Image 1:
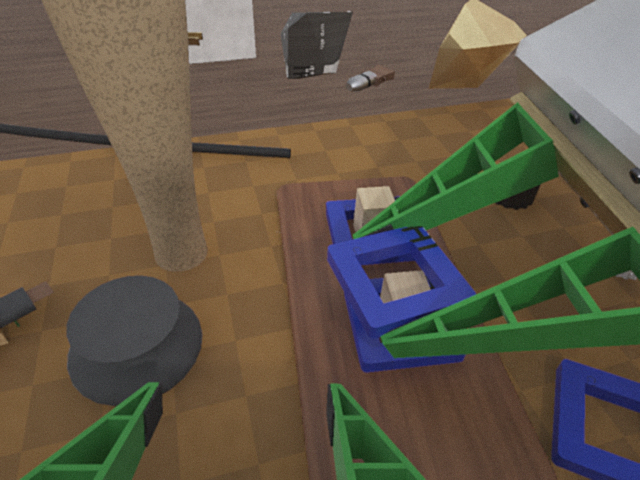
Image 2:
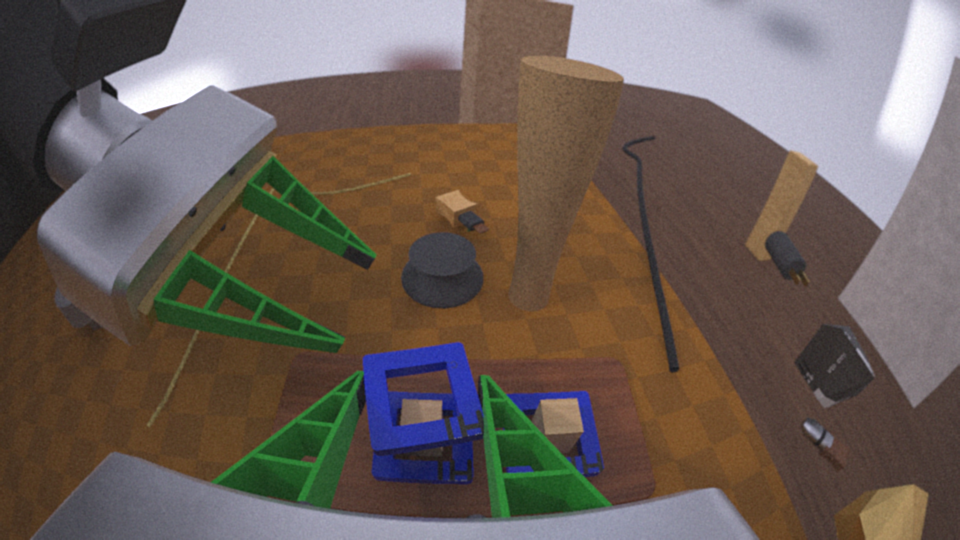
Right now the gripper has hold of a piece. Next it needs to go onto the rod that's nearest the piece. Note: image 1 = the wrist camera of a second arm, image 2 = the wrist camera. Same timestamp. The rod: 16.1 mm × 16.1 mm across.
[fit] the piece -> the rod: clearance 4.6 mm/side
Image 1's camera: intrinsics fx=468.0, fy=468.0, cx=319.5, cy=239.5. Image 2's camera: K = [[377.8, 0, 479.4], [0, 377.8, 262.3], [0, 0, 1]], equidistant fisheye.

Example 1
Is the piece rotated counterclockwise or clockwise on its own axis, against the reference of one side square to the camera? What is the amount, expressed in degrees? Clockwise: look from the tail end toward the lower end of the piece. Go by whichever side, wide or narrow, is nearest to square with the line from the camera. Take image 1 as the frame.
counterclockwise, 36°

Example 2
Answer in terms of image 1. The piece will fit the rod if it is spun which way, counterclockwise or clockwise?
clockwise

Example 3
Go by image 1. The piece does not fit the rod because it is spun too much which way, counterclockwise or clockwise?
counterclockwise

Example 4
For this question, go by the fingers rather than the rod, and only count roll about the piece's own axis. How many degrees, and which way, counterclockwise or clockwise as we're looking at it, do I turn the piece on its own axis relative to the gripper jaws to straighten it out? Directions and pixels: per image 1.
13 degrees clockwise

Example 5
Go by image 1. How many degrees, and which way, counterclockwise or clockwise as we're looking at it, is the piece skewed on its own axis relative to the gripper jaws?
13 degrees counterclockwise

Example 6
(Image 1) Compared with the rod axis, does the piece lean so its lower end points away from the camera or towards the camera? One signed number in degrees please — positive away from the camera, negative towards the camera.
-1

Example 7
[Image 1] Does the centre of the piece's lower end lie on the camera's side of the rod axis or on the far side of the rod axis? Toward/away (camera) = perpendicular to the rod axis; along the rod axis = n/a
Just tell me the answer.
camera's side

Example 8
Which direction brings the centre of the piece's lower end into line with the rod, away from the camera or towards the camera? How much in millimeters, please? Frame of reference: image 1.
away, 2 mm
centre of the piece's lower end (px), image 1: (396, 282)
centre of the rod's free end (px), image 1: (409, 287)
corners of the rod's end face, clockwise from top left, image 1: (384, 273), (422, 270), (435, 301), (394, 305)
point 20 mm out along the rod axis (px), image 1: (417, 251)
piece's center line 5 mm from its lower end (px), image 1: (398, 273)
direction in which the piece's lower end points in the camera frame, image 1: [-0.03, 0.73, 0.68]
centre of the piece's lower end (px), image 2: (421, 400)
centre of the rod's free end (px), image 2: (421, 417)
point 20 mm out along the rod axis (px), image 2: (417, 393)
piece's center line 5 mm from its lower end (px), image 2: (420, 394)
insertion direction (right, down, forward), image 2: [-0.07, 0.75, 0.66]
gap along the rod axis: 4 mm
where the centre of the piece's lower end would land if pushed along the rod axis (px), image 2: (422, 404)
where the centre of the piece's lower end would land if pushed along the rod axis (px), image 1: (395, 288)
